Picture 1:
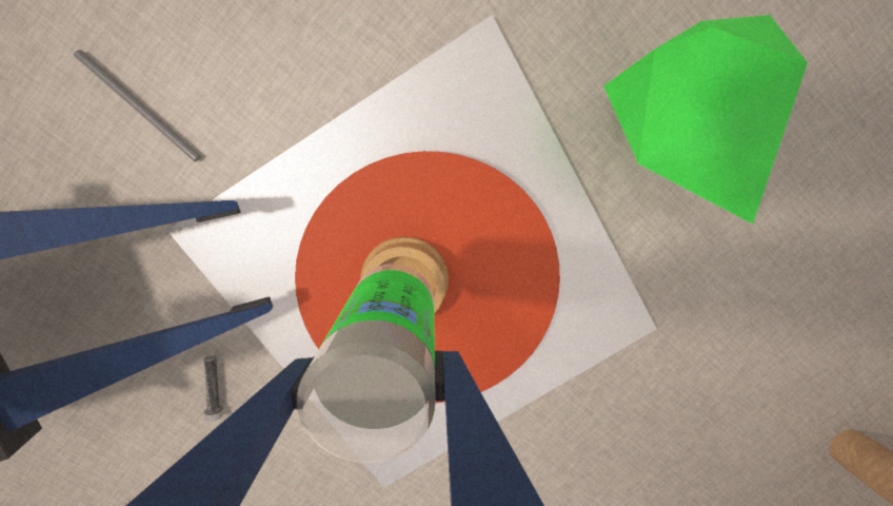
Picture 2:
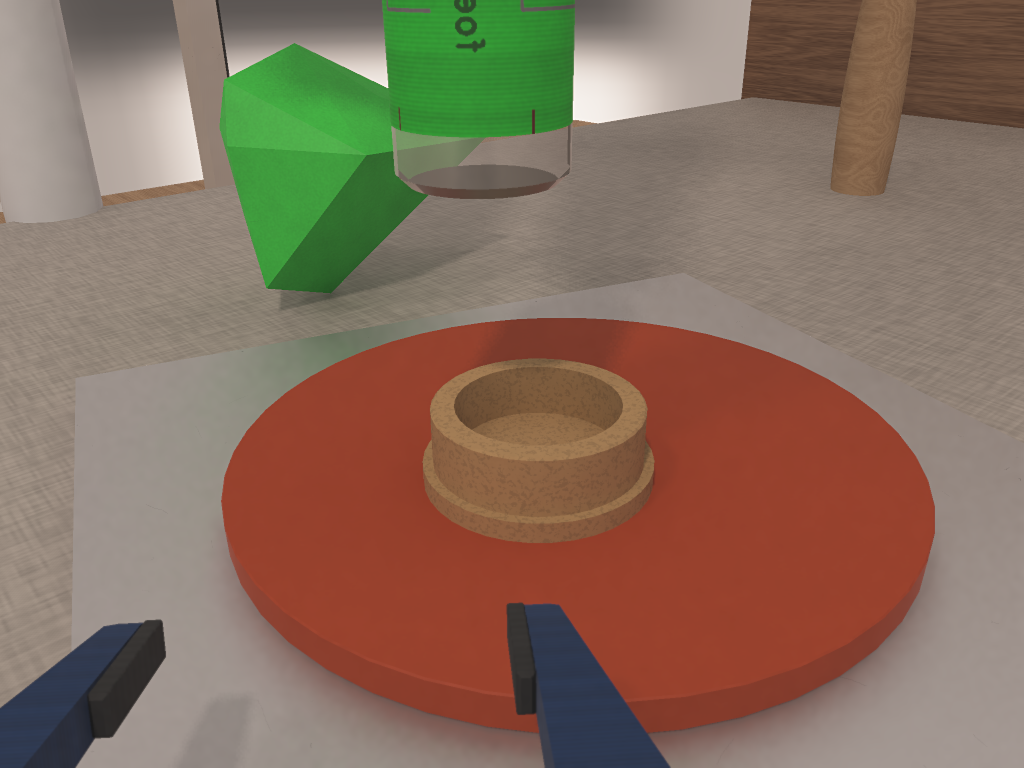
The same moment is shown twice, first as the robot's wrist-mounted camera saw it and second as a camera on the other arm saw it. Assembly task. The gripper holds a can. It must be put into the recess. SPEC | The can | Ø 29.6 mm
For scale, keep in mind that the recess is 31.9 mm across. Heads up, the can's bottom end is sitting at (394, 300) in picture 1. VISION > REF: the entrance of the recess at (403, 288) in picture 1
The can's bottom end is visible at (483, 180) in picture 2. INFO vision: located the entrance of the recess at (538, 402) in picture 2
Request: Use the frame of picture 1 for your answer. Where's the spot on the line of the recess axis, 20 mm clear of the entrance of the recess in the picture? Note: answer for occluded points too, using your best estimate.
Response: (399, 302)

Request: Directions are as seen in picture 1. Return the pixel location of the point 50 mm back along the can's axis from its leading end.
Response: (375, 372)

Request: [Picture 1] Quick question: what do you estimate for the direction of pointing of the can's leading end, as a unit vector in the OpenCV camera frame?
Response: [-0.07, -0.23, 0.97]

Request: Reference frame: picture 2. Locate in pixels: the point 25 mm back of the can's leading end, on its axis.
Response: (479, 19)

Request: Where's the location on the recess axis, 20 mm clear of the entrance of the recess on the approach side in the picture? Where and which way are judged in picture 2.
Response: (538, 303)

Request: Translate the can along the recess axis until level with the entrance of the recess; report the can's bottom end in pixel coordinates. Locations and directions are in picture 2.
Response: (489, 400)

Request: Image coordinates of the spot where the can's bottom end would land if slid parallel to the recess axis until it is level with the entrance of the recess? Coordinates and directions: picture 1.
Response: (402, 269)

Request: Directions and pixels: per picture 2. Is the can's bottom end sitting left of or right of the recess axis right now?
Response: left

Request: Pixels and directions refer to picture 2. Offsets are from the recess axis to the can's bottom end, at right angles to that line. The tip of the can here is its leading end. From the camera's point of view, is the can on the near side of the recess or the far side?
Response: The far side.
